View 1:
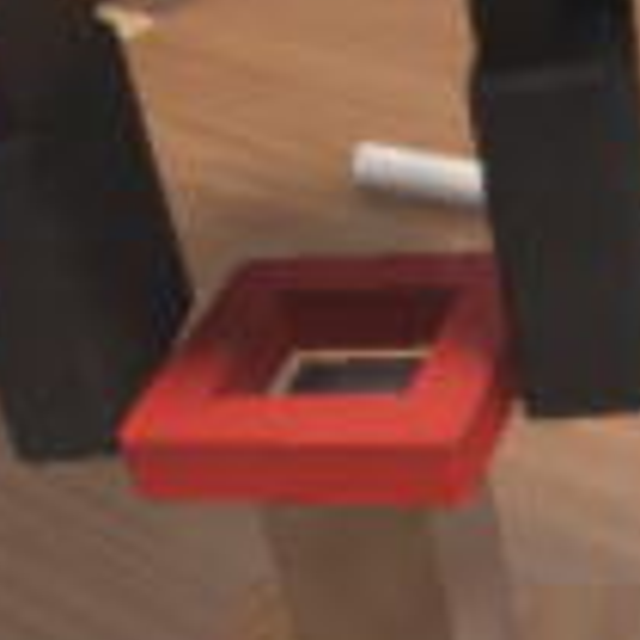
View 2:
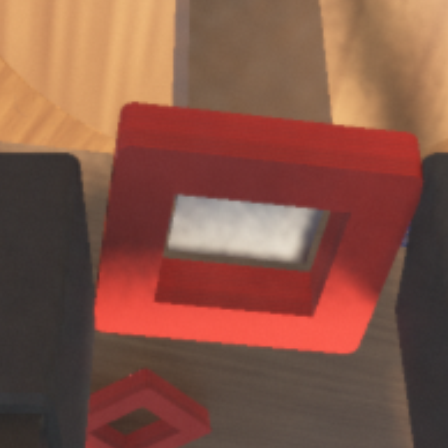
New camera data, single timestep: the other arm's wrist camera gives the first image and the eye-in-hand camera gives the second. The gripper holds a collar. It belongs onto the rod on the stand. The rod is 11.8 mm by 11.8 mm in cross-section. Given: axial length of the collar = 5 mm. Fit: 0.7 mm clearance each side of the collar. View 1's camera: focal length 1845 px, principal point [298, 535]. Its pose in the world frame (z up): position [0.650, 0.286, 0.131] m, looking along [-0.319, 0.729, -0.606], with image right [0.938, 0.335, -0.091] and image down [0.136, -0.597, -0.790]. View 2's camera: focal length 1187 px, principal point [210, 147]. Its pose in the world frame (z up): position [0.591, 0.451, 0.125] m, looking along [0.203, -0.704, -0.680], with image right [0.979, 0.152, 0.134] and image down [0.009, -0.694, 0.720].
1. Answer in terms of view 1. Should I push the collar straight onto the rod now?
Yes. It's lined up and straight, so guide it straight on.

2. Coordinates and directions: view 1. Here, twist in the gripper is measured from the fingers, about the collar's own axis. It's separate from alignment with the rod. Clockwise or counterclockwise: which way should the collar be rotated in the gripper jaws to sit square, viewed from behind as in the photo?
Counterclockwise

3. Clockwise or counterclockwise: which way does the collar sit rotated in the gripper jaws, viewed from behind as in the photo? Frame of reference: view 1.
Clockwise
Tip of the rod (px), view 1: [356, 406]
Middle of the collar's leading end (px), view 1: [353, 403]
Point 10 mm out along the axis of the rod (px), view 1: [324, 270]
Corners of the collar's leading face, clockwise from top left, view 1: [257, 317], [560, 310], [471, 510], [133, 502]
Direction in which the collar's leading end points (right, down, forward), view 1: [0.22, 0.80, 0.56]
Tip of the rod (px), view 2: [249, 211]
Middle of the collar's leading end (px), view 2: [246, 213]
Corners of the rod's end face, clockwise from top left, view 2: [186, 152], [337, 169], [305, 264], [167, 250]
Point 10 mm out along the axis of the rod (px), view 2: [252, 311]
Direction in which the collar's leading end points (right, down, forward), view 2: [0.00, -0.72, 0.70]
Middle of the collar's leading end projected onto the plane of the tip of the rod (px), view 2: [246, 211]
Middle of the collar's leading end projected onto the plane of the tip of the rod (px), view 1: [354, 406]
